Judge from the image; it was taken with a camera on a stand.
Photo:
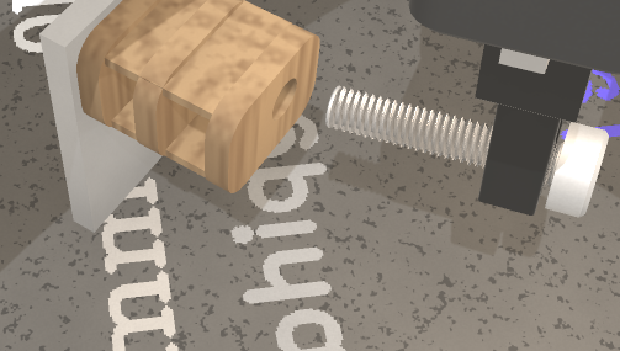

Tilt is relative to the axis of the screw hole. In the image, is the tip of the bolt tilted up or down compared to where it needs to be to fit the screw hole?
down
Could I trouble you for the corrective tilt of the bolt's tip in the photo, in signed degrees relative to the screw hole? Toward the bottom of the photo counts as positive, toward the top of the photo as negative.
-11°
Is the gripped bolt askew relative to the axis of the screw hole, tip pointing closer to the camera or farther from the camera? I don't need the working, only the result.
closer
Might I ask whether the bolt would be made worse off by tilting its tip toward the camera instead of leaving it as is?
Yes
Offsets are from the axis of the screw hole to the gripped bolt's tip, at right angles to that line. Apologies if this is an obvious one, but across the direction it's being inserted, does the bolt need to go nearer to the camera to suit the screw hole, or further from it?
further
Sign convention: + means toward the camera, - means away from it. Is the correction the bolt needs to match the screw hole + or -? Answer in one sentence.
The correction is -.
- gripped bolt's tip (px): (332, 106)
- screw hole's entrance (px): (284, 99)
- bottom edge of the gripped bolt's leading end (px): (326, 126)
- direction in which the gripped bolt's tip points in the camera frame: [-0.92, -0.28, 0.27]
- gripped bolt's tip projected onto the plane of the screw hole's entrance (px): (286, 83)
